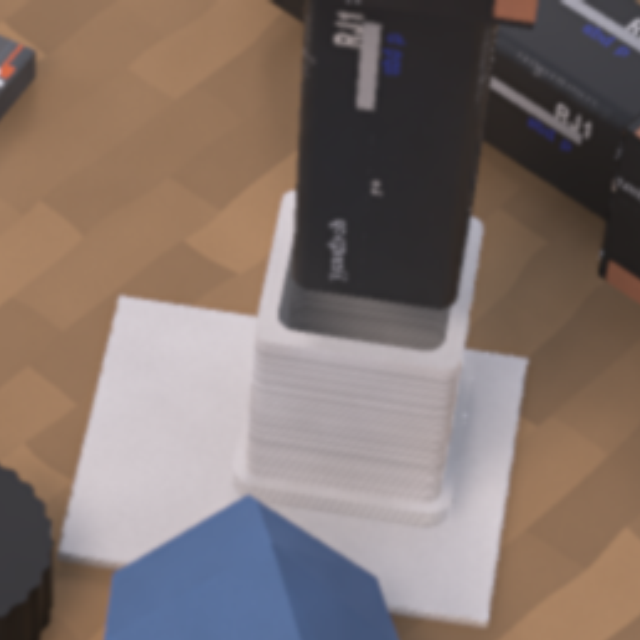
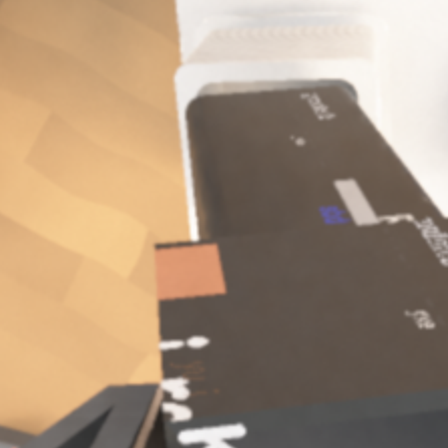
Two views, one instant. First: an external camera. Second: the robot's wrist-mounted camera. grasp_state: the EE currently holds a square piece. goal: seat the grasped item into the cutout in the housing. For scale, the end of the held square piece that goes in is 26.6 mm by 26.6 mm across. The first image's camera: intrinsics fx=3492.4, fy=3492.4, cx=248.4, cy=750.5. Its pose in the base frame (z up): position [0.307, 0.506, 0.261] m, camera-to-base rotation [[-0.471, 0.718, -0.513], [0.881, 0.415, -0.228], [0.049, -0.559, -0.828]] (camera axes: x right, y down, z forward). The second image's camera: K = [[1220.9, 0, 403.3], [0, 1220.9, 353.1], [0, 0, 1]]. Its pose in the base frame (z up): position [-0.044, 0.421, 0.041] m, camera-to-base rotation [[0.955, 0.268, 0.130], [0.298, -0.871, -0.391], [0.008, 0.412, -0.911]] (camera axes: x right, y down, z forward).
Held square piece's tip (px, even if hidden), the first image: (384, 230)
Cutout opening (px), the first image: (370, 278)
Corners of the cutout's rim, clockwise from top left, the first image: (299, 204), (464, 229), (443, 354), (274, 328)
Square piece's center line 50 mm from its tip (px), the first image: (401, 48)
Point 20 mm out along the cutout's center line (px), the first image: (380, 192)
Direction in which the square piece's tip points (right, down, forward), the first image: [-0.01, 0.39, 0.92]
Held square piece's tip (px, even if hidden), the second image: (274, 171)
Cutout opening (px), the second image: (281, 160)
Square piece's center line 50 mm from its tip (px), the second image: (317, 279)
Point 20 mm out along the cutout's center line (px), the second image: (270, 194)
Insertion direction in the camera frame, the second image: [-0.01, -0.41, 0.91]
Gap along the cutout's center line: 11.6 mm
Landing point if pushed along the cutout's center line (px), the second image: (280, 152)
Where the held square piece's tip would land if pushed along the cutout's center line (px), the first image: (378, 279)
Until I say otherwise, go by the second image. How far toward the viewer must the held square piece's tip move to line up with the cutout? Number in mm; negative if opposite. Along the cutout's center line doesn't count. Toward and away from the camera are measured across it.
-1.2
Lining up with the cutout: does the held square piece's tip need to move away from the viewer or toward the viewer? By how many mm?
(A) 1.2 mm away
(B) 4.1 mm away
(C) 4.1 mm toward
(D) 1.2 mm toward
A
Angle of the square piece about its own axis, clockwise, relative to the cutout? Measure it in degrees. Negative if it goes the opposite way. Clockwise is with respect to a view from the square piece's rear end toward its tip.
0
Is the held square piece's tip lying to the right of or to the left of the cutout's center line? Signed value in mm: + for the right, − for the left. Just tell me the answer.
-0.5
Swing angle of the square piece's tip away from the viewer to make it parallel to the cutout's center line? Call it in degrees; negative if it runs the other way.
-4
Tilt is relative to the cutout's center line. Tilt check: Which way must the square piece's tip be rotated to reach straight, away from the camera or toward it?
The tip must be rotated 4° toward the camera.
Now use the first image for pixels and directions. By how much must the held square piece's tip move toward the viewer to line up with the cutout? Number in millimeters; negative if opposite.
0.0
